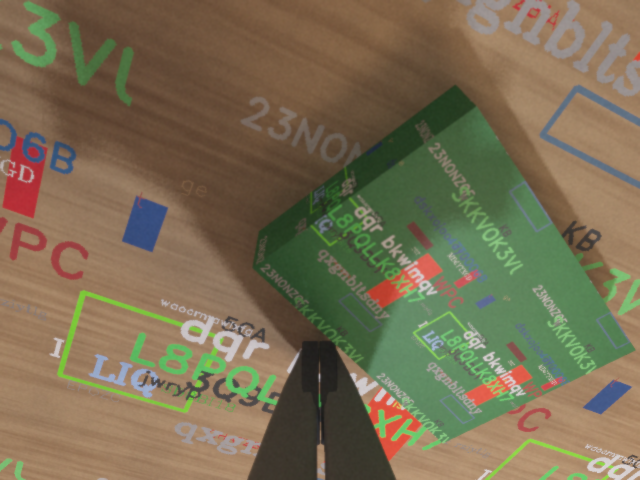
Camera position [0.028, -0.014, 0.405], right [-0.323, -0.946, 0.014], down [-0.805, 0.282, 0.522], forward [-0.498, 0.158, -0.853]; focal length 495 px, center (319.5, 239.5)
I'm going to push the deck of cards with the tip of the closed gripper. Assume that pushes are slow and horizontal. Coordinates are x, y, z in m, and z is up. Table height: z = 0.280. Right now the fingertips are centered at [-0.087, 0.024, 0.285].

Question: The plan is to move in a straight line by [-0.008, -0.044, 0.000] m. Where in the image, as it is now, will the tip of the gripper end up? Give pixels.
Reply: [453, 345]

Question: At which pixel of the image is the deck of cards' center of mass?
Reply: [448, 291]

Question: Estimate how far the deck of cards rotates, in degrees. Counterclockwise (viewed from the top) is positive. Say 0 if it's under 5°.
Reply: 32

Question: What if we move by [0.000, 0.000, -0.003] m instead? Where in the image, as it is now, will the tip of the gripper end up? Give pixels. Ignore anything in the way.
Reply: [319, 353]

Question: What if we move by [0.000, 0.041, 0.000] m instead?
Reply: [206, 389]

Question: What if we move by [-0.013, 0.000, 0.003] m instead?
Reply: [331, 392]
